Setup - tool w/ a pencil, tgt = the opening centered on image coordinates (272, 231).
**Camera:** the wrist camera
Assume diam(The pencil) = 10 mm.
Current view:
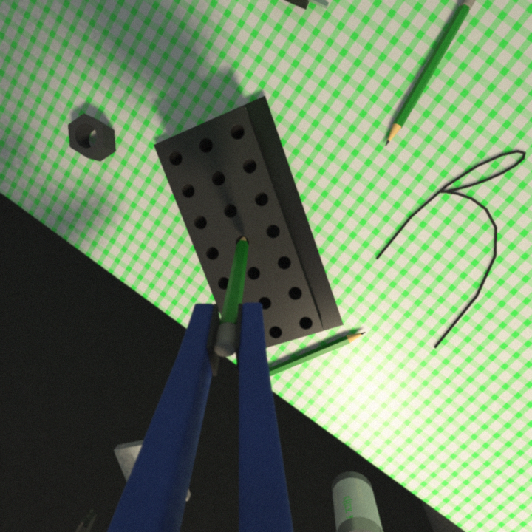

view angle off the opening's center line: 6.5°
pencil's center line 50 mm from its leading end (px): (240, 260)
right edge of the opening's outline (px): (279, 231)
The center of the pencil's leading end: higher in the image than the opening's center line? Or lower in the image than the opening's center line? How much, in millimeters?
lower, 4.7 mm
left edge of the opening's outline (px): (266, 231)
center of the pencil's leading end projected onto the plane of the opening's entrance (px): (244, 236)
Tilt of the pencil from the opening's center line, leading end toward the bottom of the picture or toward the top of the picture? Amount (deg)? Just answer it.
up, 16.4°
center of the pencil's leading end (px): (244, 236)
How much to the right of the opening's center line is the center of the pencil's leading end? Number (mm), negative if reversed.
-26.1
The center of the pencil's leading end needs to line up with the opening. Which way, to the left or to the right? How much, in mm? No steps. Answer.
right, 26.1 mm
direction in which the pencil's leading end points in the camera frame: [-0.02, -0.43, 0.90]
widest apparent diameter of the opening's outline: 13 px
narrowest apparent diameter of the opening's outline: 13 px
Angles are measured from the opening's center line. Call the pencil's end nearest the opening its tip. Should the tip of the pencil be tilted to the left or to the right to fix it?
The tip should be tilted to the right.
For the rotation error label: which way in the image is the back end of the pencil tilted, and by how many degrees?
Right, 7.3°
